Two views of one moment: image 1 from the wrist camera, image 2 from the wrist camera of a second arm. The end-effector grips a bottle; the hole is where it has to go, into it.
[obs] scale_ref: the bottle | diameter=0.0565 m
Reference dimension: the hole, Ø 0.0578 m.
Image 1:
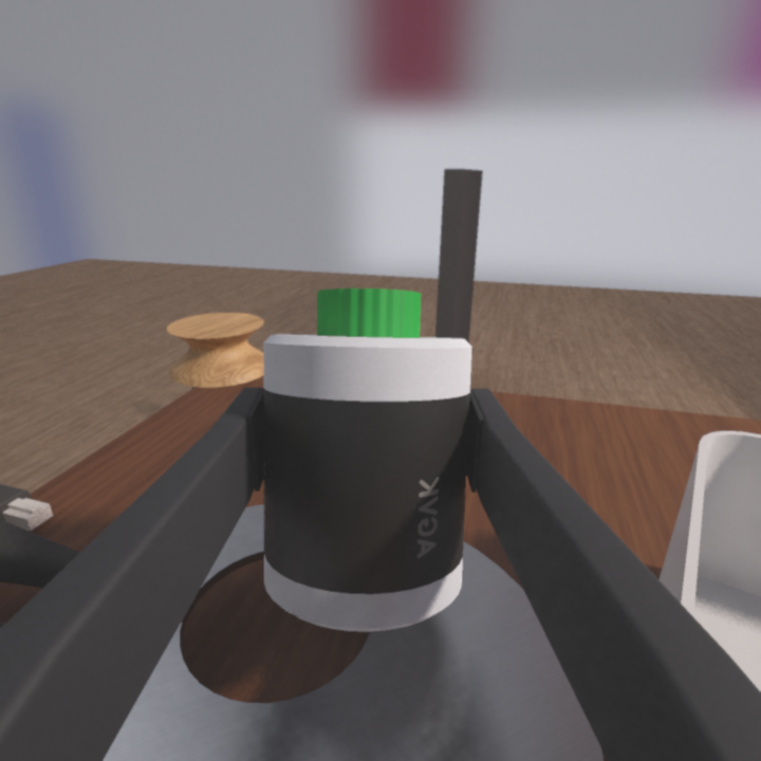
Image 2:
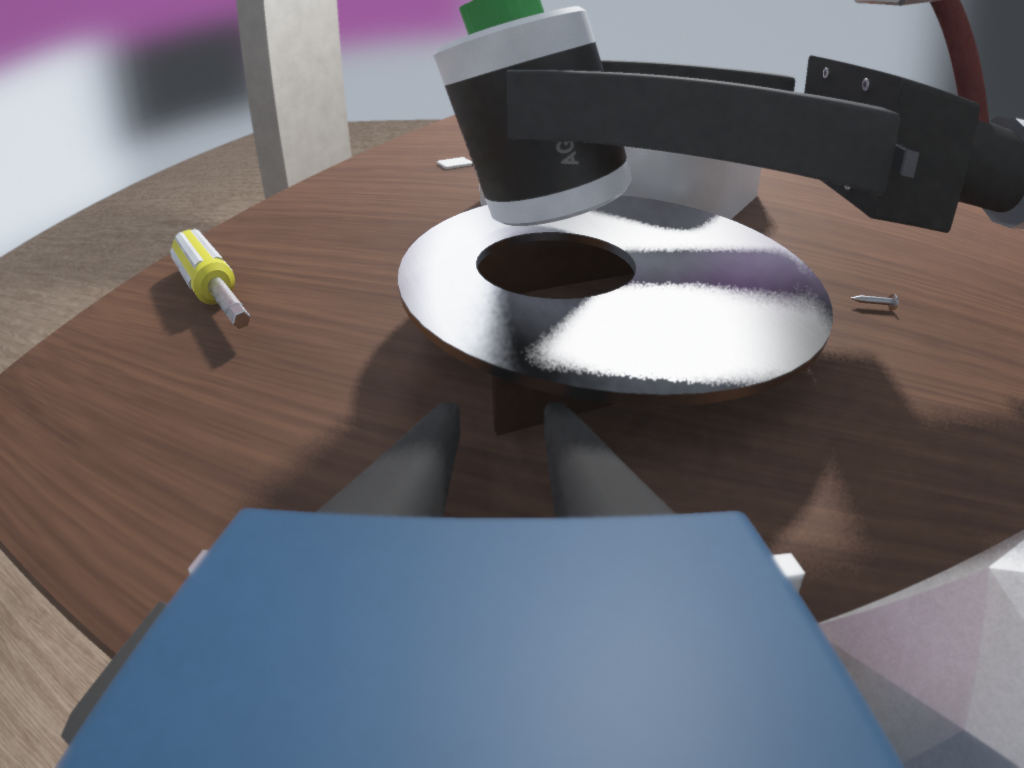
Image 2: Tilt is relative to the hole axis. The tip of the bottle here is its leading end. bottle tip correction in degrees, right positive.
-17

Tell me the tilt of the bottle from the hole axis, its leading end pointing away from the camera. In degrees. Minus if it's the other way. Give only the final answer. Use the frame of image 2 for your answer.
-1

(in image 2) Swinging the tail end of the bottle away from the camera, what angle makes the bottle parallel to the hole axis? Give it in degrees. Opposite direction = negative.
-1

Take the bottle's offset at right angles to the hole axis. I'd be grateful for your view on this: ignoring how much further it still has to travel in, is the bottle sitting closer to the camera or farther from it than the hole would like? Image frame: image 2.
farther

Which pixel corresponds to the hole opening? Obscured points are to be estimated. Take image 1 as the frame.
(279, 611)

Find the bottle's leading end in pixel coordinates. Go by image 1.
(363, 578)

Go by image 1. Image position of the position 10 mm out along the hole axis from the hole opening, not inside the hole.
(276, 587)

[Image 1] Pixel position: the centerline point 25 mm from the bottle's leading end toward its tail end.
(365, 494)

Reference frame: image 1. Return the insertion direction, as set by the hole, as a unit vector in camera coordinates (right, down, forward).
[-0.01, 0.92, 0.39]

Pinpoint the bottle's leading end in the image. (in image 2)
(561, 198)

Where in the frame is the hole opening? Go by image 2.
(556, 261)

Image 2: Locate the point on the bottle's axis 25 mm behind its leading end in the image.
(543, 138)

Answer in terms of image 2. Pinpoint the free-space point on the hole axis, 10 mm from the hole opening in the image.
(556, 235)

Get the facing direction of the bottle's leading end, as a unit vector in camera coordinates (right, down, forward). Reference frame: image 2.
[0.30, 0.78, 0.55]

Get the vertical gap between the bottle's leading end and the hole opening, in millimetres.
15.5

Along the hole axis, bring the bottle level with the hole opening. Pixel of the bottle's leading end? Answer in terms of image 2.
(560, 234)

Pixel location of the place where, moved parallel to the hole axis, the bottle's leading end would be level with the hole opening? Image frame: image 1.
(363, 617)
